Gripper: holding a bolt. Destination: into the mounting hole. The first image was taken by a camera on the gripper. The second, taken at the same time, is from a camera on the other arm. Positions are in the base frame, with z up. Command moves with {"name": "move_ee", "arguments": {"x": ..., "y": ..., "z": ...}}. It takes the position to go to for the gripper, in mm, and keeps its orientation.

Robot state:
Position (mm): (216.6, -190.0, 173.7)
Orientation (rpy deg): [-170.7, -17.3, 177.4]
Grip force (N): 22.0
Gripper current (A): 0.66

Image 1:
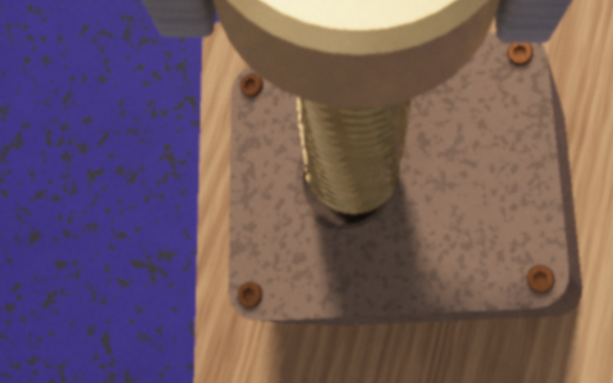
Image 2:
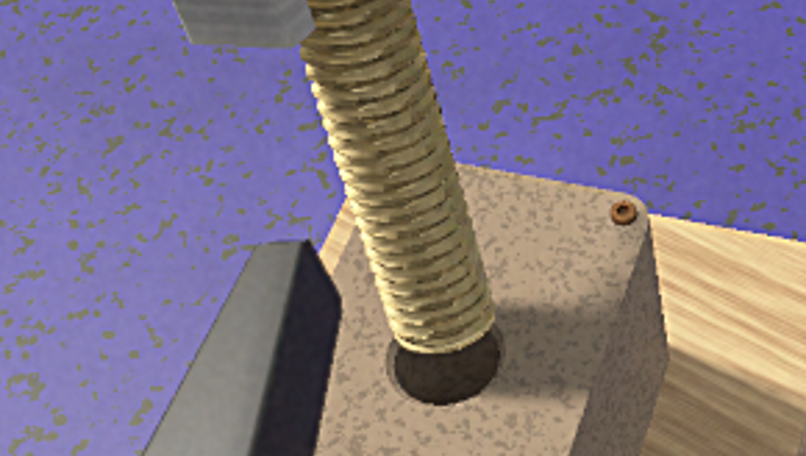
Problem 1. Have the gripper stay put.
{"name": "move_ee", "arguments": {"x": 216.6, "y": -190.0, "z": 173.7}}
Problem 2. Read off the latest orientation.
[-170.7, -17.3, 177.4]
